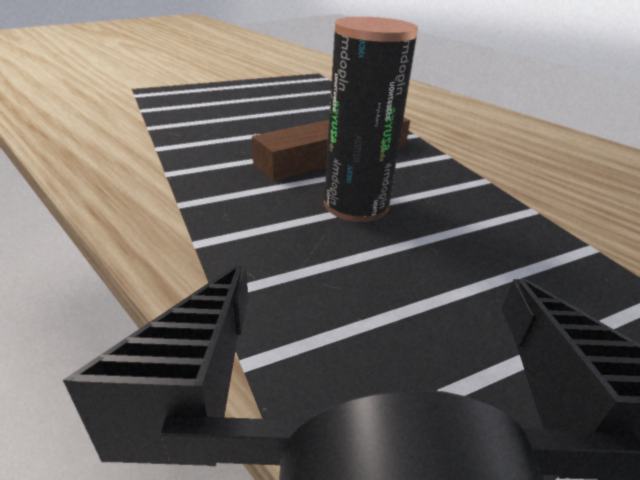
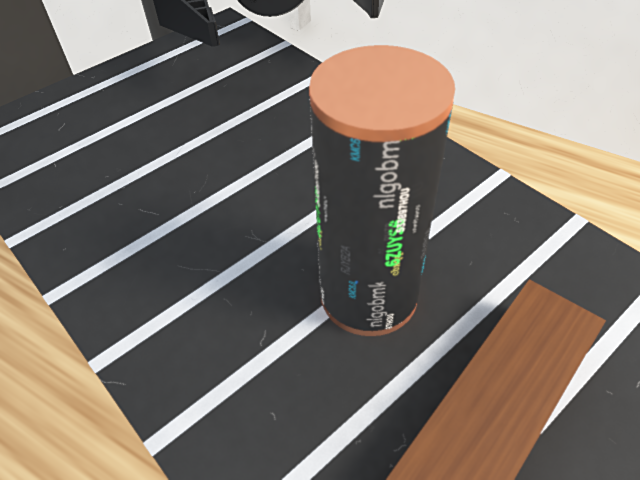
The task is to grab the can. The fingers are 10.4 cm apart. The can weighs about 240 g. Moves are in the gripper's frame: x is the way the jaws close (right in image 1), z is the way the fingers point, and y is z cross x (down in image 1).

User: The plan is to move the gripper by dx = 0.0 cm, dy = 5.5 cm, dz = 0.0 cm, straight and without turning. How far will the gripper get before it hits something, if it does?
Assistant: About 3.4 cm
